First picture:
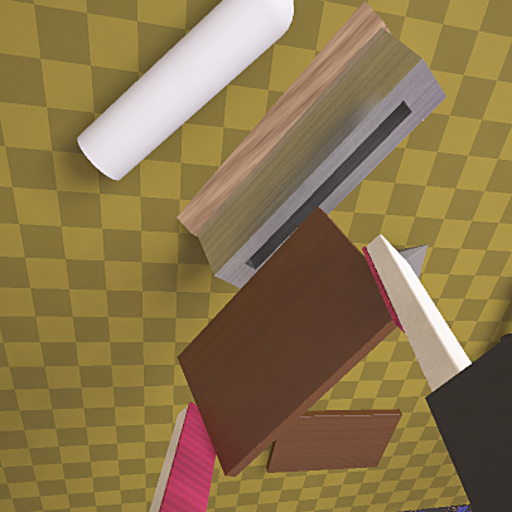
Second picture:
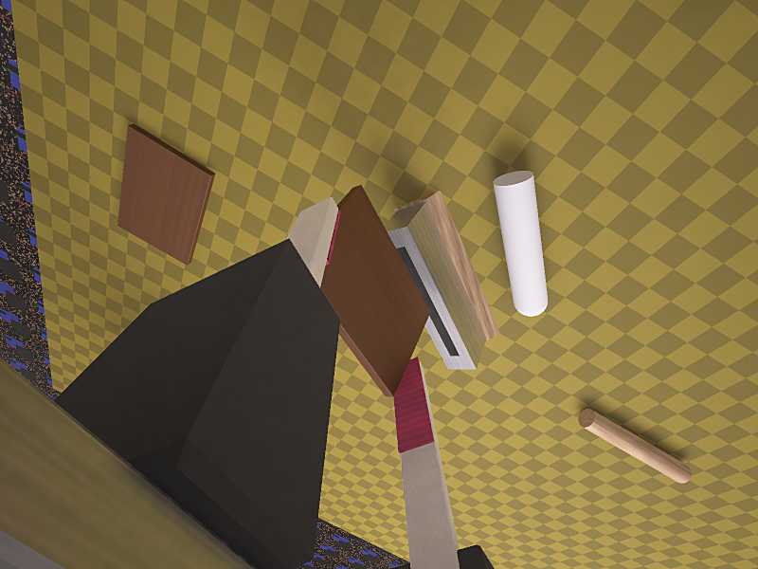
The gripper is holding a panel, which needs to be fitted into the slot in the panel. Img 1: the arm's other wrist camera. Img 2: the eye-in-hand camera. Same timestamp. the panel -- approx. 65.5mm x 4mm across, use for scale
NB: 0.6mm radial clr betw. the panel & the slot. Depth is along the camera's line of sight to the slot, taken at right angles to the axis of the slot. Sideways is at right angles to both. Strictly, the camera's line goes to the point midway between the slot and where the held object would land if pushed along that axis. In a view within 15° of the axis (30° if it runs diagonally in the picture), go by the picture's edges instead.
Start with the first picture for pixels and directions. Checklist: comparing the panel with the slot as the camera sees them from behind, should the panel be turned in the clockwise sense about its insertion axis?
No
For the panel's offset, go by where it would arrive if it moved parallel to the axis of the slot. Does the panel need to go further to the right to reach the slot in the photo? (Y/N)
Y
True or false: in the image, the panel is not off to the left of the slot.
False
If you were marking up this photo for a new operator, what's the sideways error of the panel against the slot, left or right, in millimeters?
Left, 34.6 mm
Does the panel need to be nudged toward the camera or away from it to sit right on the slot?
Toward it
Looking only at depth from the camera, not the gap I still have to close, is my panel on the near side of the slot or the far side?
It's on the far side.
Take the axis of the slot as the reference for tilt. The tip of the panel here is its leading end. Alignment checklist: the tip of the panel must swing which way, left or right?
right
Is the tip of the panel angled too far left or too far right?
Too far left
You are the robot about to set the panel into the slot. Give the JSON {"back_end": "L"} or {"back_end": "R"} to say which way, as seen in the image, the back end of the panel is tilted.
{"back_end": "R"}
